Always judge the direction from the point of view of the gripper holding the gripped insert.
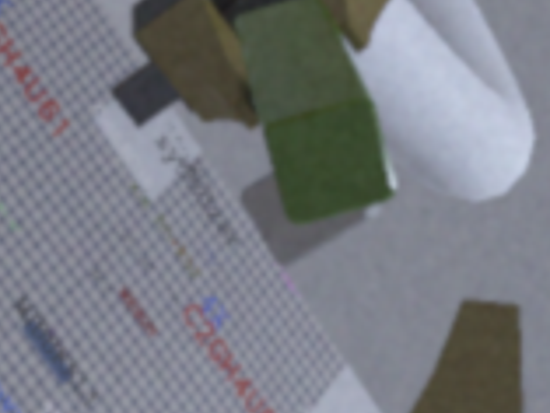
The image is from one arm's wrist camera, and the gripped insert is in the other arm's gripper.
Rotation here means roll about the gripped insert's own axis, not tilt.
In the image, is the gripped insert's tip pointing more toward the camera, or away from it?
Toward

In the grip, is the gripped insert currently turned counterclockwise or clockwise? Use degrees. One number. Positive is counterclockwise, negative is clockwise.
21
